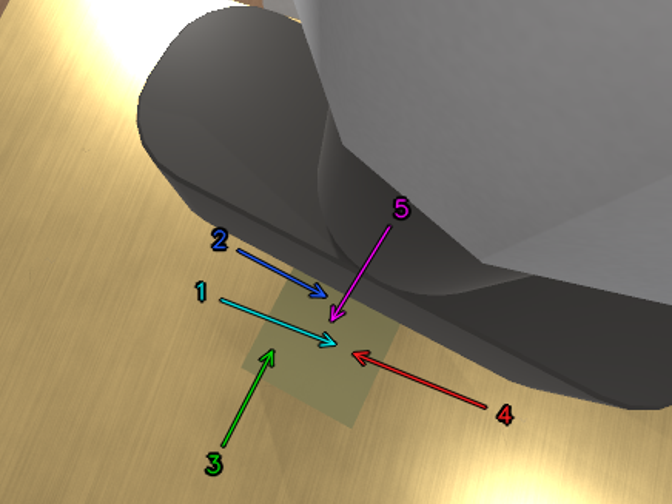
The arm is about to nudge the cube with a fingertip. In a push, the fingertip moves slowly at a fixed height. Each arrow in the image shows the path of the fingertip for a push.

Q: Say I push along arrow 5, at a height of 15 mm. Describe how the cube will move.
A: It slides along with almost no turn.

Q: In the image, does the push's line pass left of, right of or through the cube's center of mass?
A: Through it

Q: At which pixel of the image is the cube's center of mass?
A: (319, 340)

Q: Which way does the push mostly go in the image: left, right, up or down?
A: down
